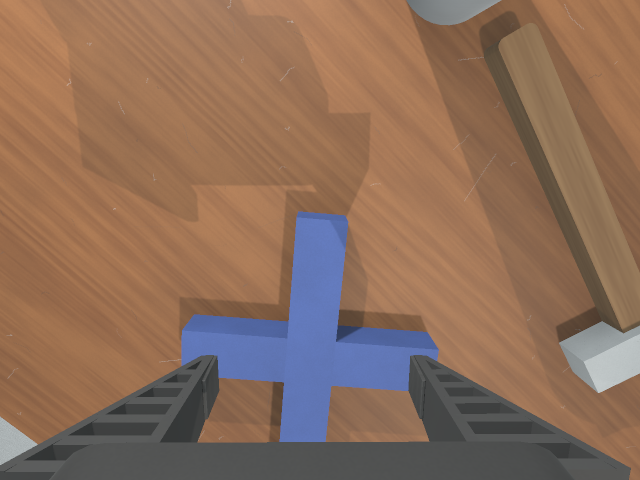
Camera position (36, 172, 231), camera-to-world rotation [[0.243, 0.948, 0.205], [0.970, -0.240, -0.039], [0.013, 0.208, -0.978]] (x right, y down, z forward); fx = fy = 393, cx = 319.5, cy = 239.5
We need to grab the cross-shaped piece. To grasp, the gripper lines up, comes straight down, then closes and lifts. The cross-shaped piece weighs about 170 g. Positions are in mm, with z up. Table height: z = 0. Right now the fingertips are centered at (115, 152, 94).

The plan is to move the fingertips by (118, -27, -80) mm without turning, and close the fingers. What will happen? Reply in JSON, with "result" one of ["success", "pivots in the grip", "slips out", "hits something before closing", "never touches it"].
{"result": "success"}
